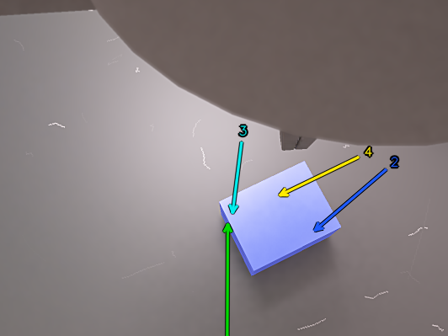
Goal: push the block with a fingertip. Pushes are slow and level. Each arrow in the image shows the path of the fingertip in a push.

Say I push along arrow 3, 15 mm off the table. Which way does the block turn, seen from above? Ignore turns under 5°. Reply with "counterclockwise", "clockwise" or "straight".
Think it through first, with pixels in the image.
The push goes from [241, 142] to [232, 212].
In the image, it goes mostly down.
The center of mass is at [277, 220].
The push's line passes left of the center of mass.
Pushing down, left of the center of mass, turns it counterclockwise.
Answer: counterclockwise
